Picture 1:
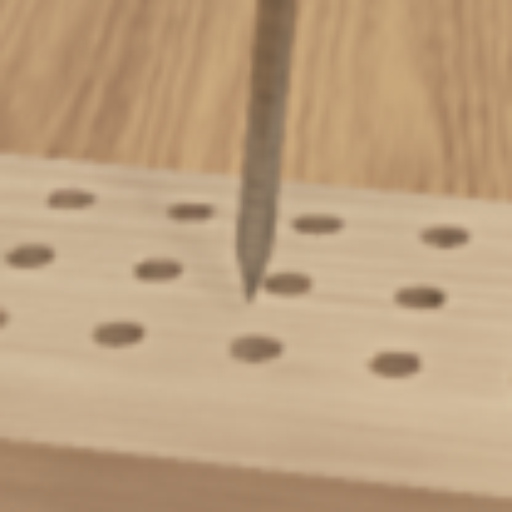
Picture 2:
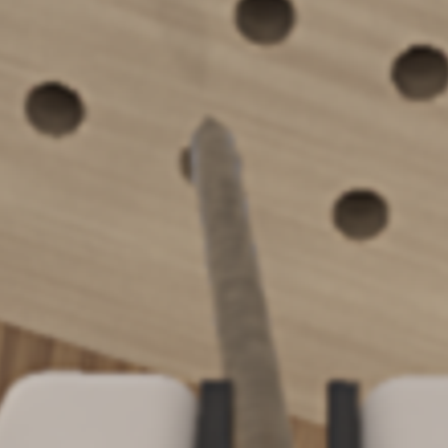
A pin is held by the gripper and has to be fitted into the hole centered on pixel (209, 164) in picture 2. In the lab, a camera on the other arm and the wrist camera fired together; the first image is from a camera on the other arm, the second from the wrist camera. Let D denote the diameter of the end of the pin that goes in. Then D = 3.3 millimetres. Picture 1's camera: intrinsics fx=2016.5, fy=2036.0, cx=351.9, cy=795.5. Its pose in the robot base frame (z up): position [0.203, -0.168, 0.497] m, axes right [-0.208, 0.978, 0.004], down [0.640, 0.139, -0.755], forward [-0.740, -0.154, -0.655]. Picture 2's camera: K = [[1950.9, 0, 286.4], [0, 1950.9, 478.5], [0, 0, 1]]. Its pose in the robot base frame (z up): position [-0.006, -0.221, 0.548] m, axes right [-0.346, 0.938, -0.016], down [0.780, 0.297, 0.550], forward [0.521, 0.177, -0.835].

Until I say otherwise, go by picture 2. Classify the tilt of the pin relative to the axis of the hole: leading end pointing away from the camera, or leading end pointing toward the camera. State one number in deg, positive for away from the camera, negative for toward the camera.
1

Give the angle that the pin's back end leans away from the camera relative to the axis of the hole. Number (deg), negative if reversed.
-1

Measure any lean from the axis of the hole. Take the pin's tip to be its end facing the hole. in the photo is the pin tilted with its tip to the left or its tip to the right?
left

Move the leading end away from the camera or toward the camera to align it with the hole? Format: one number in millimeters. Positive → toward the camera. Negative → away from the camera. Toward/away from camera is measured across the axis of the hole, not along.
-4.5

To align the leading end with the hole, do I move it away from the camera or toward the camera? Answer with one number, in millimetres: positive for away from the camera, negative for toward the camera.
4.5
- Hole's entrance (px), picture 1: (254, 347)
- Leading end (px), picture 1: (249, 302)
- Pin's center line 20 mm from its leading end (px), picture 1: (270, 70)
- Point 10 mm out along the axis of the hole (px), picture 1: (251, 236)
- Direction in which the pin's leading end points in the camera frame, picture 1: [-0.12, 0.76, 0.64]
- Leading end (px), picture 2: (207, 117)
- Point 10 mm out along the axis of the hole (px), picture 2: (202, 223)
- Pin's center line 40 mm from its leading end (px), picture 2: (255, 399)
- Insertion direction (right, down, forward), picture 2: [0.02, -0.55, 0.83]
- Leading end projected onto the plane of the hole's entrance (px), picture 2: (209, 107)
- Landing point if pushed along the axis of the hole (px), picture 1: (249, 322)
